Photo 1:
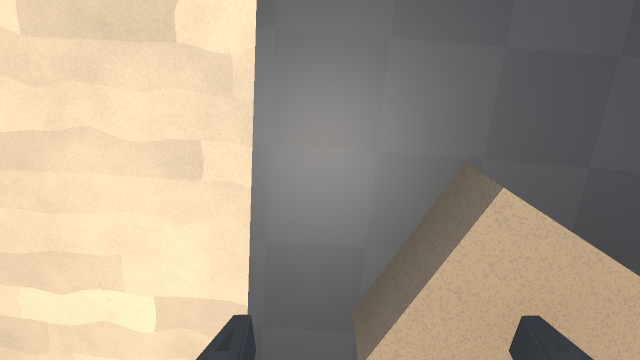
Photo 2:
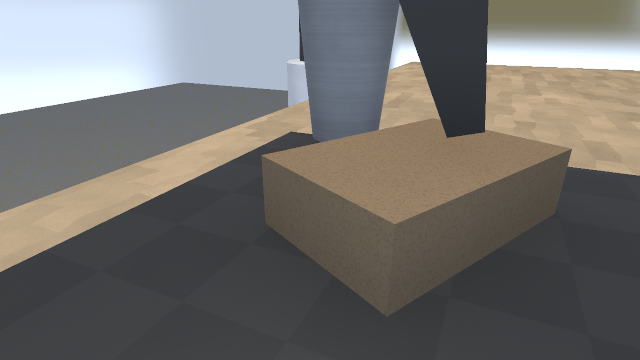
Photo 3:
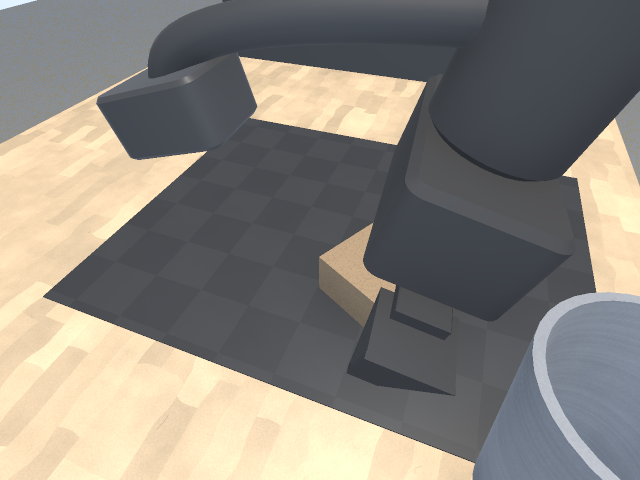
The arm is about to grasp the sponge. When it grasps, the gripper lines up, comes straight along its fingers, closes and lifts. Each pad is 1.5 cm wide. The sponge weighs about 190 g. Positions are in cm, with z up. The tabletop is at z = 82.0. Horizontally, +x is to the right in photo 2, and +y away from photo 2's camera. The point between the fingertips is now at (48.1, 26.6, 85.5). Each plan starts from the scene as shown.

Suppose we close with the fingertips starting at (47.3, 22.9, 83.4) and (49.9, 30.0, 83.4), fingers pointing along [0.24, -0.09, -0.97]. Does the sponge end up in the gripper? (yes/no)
no

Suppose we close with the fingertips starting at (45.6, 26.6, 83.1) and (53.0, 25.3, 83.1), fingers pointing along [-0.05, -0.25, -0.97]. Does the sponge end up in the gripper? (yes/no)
no

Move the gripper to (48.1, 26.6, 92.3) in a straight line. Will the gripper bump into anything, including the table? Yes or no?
No

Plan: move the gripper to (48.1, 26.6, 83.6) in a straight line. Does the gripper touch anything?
Yes.

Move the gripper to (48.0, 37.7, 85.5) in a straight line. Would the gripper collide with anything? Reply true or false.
true
